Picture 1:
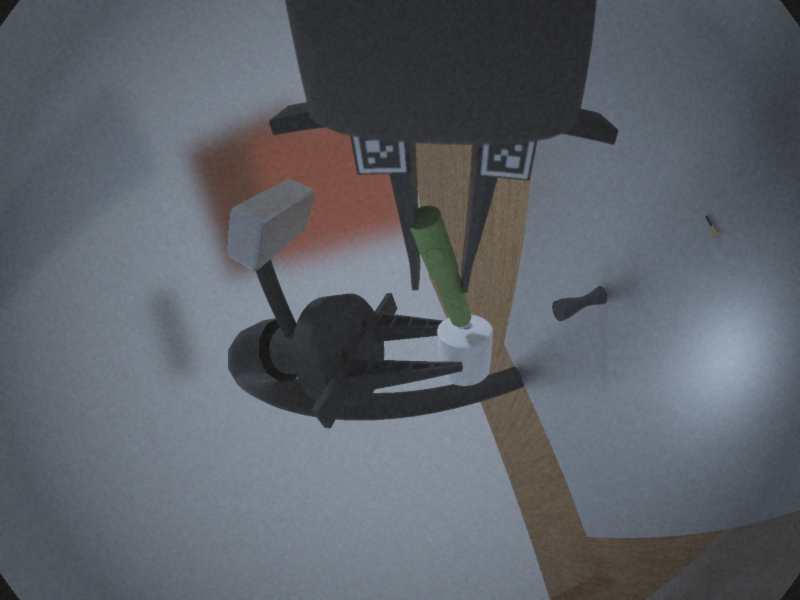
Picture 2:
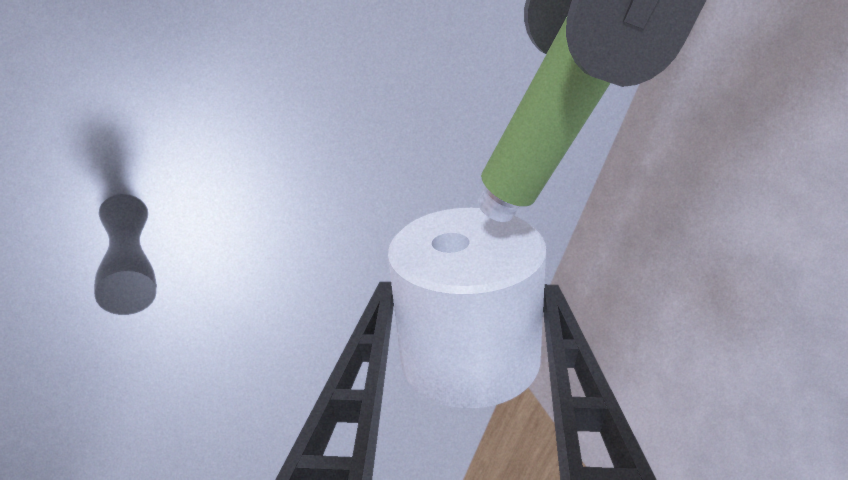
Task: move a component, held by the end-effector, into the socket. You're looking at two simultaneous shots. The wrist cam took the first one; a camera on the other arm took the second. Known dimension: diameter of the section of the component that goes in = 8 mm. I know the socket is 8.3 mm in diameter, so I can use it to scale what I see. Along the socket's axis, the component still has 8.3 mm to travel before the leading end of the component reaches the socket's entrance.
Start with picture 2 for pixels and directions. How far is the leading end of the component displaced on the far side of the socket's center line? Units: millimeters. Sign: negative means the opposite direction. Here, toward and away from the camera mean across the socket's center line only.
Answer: -1

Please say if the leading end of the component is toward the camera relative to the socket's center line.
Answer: yes

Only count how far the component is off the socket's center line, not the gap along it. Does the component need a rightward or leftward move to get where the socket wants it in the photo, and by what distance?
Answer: Leftward, 10 mm

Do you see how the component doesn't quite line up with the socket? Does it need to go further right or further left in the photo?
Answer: It needs to go further left.

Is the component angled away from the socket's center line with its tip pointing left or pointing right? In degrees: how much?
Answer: left, 26 degrees

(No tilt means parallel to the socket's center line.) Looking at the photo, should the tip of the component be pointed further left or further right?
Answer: It should be pointed further right.

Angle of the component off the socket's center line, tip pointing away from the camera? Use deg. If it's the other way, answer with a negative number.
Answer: 8

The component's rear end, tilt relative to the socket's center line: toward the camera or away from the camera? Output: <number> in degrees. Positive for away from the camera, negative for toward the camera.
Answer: -8
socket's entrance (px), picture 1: x=466, y=325
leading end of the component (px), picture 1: x=462, y=323
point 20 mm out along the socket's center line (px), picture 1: x=466, y=297
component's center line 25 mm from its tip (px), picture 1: x=454, y=298
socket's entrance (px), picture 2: x=450, y=242
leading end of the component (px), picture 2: x=494, y=209
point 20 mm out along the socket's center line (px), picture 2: x=446, y=157
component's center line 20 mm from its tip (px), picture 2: x=542, y=129
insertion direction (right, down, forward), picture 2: [0.07, 0.85, 0.52]
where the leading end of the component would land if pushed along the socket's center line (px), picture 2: x=495, y=243
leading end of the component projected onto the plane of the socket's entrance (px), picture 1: x=462, y=334

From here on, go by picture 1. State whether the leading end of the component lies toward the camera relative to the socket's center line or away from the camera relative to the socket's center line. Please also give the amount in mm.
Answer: toward, 9 mm

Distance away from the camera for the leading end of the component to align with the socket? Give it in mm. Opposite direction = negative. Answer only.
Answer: 9

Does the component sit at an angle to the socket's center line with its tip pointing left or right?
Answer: right

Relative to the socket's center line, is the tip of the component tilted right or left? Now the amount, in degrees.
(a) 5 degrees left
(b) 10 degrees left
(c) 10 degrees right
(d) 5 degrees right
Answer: c
